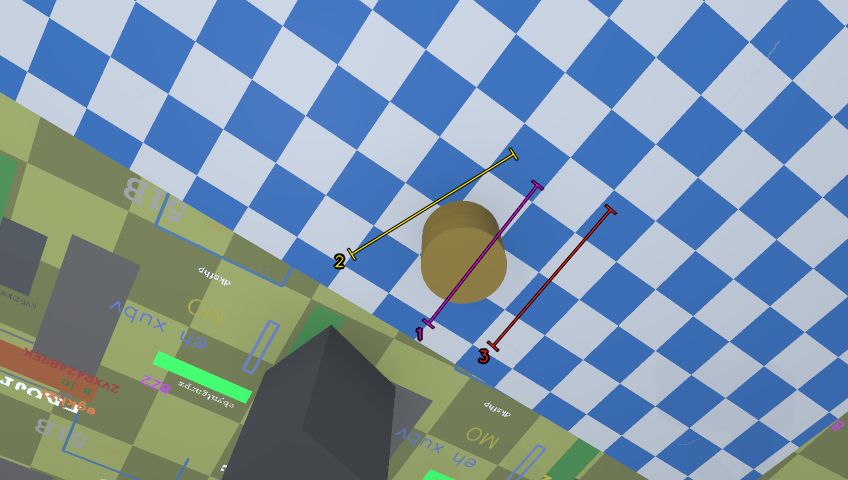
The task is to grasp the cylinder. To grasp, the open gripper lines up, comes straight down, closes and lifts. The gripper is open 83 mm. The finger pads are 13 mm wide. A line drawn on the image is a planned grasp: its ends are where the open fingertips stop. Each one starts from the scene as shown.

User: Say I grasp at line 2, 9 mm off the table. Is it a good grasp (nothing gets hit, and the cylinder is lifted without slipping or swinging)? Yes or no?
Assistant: No

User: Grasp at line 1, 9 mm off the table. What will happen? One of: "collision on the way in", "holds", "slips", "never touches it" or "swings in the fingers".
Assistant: holds
